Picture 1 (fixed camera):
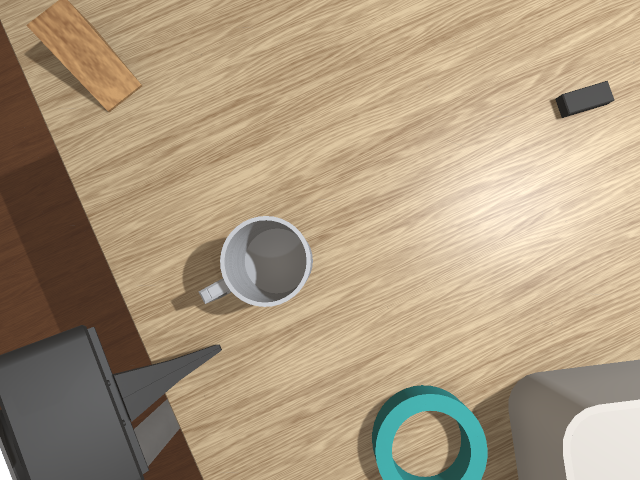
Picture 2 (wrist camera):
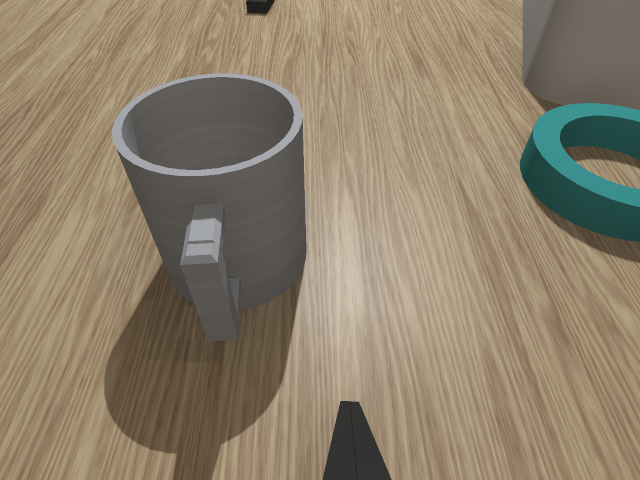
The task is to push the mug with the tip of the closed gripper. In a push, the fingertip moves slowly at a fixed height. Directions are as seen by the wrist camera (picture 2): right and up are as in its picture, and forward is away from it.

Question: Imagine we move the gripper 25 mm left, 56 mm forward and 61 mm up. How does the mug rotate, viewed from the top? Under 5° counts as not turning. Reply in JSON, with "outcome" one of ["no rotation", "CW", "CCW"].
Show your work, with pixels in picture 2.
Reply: The push goes from [349, 412] to [294, 252].
In picture 2, it goes mostly up.
The center of mass is at [226, 213]. Projected to the push's height, it's at [235, 251].
The push's line passes right of the center of mass.
Pushing up, right of the center of mass, turns it counterclockwise.
Answer: {"outcome": "CCW"}
